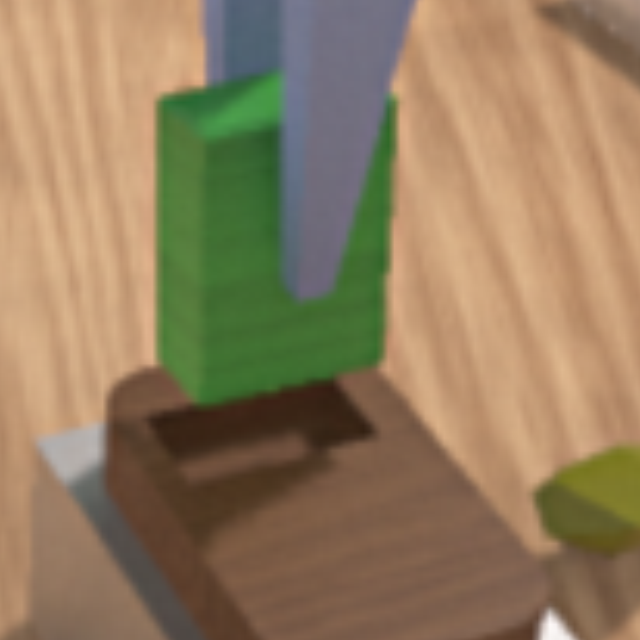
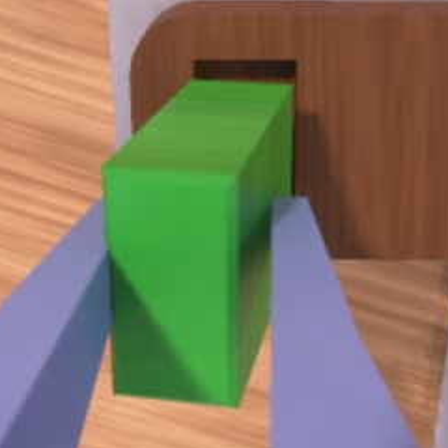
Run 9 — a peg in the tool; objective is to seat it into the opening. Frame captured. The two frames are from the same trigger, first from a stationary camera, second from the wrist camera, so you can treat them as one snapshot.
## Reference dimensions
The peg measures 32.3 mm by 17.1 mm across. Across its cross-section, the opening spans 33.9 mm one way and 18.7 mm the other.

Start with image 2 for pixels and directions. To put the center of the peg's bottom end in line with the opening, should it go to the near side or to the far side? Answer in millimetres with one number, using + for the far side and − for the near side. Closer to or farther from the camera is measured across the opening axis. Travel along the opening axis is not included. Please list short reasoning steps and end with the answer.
Image 2: leading end at [243, 170], opening at [245, 149]
Image 1: leading end at [268, 367], opening at [261, 425]
Let g be the gap along the axis, d the offset away from image 2's camera, and s the offset to the right in image 2
s ≈ 0.0 mm
In image 2 it looks 3.8 mm out along the axis: 0.33 g + 0.94 d = 3.8
In image 1 it looks 9.4 mm out along the axis: 0.78 g - 0.26 d - 0.57 s = 9.4
Solving: g = 12.0 mm, d = -0.2 mm
Final answer: 0.2
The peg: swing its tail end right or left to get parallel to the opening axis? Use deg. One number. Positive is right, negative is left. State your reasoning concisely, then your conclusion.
Leading end at [243, 170]
30 mm back along its center line: [201, 240]
If it were straight, that would be at [236, 245]
The difference has a component of 35.0 px left
At about 7.04 px/mm, that's 35.0 / 7.04 = 5.0 mm
Its tail end leans asin(5.0 / 30) = 10° that way, so its leading end points right
Final answer: 10
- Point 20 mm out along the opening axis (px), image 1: [271, 327]
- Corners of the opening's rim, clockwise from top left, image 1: [142, 416], [328, 369], [381, 435], [190, 484]
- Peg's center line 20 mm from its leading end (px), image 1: [271, 254]
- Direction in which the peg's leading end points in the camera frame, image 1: [0.06, 0.83, 0.56]
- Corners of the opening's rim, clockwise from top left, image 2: [192, 59], [297, 60], [294, 233], [196, 232]
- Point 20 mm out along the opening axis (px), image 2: [241, 189]
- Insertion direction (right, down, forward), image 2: [0.01, -0.32, 0.95]
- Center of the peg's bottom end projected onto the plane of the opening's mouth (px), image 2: [245, 147]
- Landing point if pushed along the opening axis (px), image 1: [262, 425]
